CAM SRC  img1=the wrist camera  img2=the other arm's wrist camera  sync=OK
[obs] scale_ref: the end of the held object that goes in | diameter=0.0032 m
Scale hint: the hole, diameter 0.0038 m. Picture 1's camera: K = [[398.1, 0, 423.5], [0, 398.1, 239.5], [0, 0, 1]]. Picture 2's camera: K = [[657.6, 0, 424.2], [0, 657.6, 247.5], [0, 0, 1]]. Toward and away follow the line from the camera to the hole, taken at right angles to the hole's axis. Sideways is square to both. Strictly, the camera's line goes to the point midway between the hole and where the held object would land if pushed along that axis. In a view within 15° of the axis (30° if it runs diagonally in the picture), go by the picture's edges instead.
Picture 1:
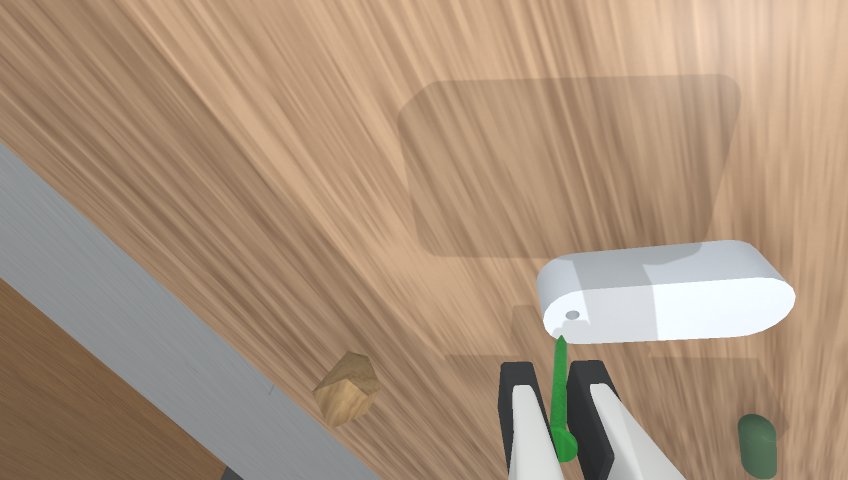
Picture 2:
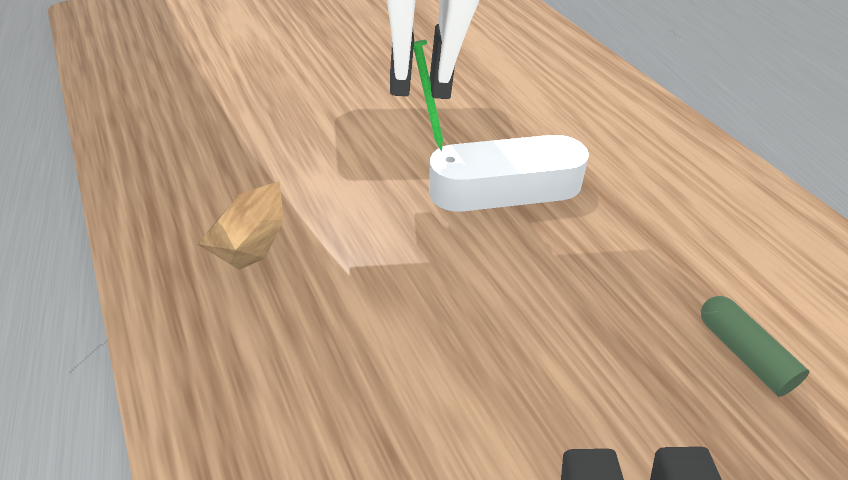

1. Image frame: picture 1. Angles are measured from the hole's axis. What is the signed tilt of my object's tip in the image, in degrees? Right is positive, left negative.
7°
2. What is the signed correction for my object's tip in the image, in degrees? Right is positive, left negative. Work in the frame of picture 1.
-7°
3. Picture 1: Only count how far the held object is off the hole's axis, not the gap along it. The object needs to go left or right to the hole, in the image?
Right
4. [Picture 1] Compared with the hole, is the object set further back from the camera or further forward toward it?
Further back
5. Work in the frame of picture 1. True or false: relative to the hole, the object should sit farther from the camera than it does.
False
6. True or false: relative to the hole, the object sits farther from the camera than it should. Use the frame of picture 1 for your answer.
True
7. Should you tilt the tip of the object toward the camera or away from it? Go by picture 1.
toward
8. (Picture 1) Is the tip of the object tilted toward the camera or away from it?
away
